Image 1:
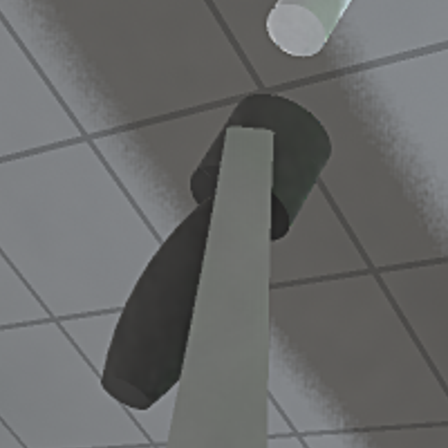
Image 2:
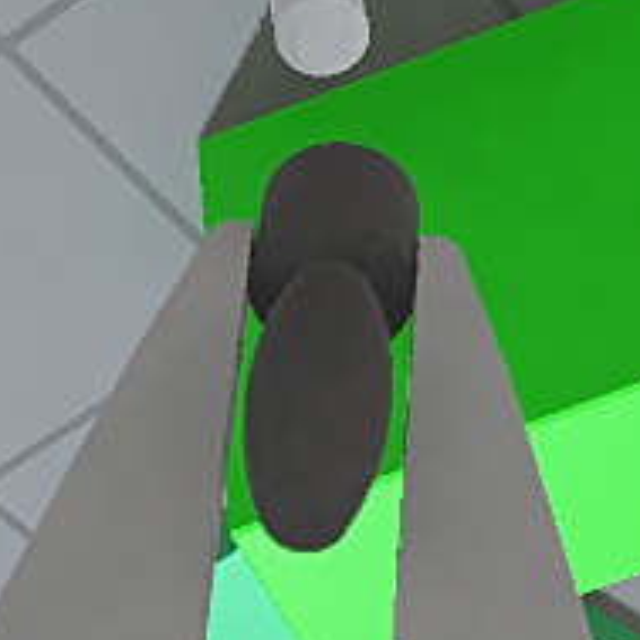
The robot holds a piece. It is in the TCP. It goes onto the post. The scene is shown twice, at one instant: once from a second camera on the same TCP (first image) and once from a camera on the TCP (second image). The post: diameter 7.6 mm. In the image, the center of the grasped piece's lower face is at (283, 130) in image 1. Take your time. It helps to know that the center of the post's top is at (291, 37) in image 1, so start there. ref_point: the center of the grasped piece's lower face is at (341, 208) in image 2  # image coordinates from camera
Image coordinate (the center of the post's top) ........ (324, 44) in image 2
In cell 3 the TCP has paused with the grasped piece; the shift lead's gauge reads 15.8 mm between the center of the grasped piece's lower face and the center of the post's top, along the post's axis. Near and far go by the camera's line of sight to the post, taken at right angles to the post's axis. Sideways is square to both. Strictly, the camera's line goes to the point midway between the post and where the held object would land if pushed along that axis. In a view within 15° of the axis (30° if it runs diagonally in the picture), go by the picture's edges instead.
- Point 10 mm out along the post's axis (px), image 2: (337, 109)
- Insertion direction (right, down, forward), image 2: [-0.16, -0.59, 0.79]
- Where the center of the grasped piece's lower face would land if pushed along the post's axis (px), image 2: (321, 99)
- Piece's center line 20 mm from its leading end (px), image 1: (202, 265)
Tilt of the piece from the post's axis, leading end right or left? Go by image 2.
Right
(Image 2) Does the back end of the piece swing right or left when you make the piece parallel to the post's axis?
Right
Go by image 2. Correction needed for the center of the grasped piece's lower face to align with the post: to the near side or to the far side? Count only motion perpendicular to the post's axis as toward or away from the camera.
Near side
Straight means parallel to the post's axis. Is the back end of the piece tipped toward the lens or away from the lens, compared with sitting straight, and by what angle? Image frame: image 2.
Toward the lens, 5°
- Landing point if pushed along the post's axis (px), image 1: (331, 52)
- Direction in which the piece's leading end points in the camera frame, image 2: [0.01, -0.54, 0.84]
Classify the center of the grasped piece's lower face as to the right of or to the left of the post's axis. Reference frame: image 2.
Left
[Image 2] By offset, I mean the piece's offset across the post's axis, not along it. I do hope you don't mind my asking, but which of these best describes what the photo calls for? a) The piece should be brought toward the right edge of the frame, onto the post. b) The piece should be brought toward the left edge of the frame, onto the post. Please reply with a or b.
a
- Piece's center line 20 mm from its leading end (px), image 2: (323, 362)
